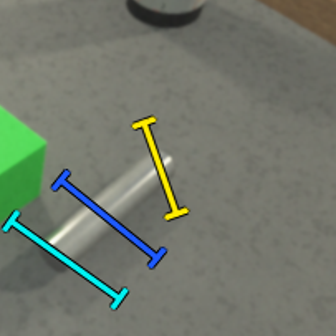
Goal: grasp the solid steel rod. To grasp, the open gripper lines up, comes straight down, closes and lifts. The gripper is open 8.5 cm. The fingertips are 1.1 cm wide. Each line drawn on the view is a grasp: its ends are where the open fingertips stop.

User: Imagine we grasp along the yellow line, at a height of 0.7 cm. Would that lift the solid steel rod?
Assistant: No
